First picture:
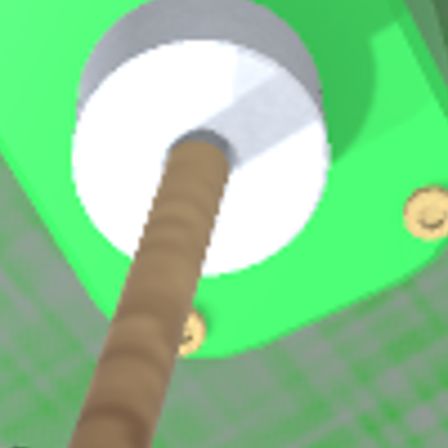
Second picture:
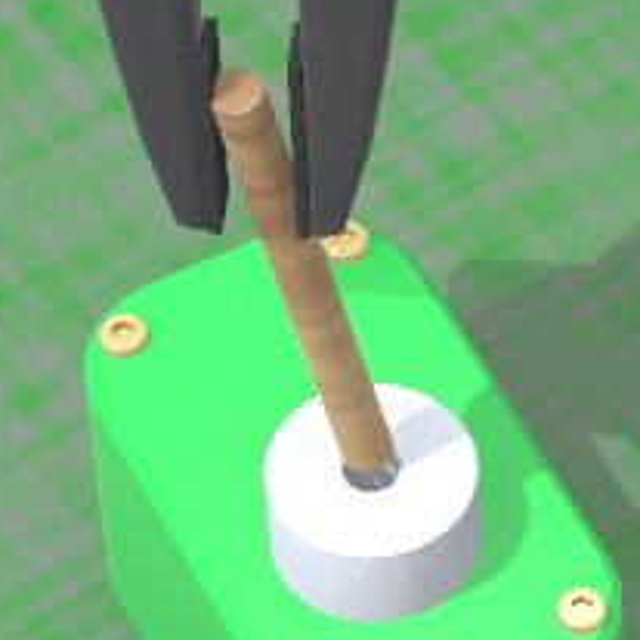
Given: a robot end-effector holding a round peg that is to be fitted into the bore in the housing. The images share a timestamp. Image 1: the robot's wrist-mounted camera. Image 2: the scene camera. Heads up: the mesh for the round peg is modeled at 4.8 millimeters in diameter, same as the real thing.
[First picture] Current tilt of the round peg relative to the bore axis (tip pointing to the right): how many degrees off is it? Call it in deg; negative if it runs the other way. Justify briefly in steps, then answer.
Tip at [197, 169]
30 mm back along its center line: [127, 390]
If it were straight, that would be at [200, 371]
The difference has a component of 73.6 px to the left
At about 15.9 px/mm, that's 73.6 / 15.9 = 4.6 mm
Its tail end leans asin(4.6 / 30) = 9° that way, so its tip points to the right
Final answer: 9
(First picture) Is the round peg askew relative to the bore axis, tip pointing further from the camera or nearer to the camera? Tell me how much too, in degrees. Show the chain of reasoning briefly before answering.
Tip at [197, 169]
30 mm back along its center line: [127, 390]
If it were straight, that would be at [200, 371]
The difference has a component of 21.3 px further from the camera
At about 13.75 px/mm, that's 21.3 / 13.75 = 1.5 mm
Its tail end leans asin(1.5 / 30) = 3° that way, so its tip points nearer to the camera
Final answer: nearer, 3 deg
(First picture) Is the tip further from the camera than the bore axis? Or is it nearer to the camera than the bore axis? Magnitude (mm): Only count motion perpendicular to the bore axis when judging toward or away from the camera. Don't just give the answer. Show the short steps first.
The first picture: tip at [197, 169], bore at [200, 163]
The second picture: tip at [367, 449], bore at [371, 467]
Let g be the gap along the axis, d the offset away from the first picture's camera, and s the offset to the right in the first picture
s ≈ -0.2 mm
In the first picture it looks 0.4 mm out along the axis: 0.42 g + 0.91 d = 0.4
In the second picture it looks 1.6 mm out along the axis: 0.59 g - 0.81 d - 0.05 s = 1.6
Solving: g = 2.0 mm, d = -0.5 mm
Final answer: nearer, 0.5 mm
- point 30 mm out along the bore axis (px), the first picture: [204, 361]
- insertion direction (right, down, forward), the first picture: [0.01, -0.52, 0.85]
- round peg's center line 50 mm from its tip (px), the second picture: [251, 132]
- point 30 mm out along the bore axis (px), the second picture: [356, 264]
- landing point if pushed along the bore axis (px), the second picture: [368, 462]
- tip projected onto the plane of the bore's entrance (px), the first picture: [197, 157]
